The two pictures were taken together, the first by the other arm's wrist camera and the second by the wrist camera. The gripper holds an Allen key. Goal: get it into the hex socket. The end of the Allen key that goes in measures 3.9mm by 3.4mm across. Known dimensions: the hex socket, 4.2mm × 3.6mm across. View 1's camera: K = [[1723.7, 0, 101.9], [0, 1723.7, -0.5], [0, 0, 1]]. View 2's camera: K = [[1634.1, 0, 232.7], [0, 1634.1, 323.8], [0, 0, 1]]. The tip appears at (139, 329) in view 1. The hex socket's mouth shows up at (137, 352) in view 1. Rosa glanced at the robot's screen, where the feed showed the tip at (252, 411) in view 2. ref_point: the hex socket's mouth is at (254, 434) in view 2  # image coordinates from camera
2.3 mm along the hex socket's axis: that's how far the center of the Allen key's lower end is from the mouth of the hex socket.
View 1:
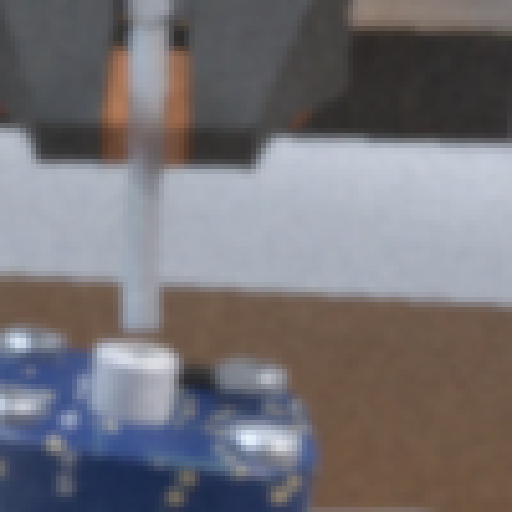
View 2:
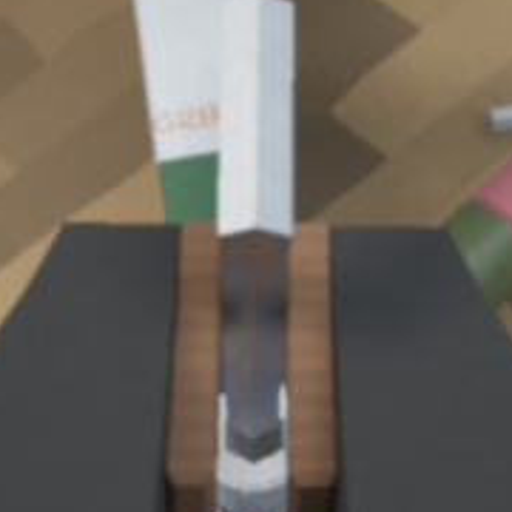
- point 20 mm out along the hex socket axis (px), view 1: (165, 144)
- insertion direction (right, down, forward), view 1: [-0.13, 0.99, 0.04]
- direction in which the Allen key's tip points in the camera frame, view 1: [-0.04, 1.00, -0.09]
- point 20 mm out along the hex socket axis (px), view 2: (219, 281)
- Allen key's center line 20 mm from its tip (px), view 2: (254, 290)
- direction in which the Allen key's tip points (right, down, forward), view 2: [0.01, 0.37, 0.93]
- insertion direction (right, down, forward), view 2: [0.11, 0.48, 0.87]
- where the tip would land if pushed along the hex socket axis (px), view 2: (255, 426)
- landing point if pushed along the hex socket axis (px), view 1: (136, 353)

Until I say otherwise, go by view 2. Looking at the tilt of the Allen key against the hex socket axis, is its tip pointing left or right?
left

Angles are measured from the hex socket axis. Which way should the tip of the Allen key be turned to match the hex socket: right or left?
Right

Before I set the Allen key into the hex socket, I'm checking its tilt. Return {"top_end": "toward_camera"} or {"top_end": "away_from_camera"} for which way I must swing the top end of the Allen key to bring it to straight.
{"top_end": "away_from_camera"}

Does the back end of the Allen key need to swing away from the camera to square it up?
Yes

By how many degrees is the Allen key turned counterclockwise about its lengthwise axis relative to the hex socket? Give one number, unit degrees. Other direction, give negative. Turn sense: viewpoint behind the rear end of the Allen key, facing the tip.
0.0

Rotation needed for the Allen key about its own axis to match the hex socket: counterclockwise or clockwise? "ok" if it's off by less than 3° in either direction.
ok

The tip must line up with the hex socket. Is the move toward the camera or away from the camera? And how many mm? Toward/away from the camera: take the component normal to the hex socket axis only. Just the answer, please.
0.5 mm toward

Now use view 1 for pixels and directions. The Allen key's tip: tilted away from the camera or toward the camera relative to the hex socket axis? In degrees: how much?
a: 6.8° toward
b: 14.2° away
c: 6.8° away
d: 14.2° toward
a

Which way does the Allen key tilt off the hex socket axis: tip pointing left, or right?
right

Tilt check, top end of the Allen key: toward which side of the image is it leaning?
Left

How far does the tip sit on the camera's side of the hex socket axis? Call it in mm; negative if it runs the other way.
+0.5
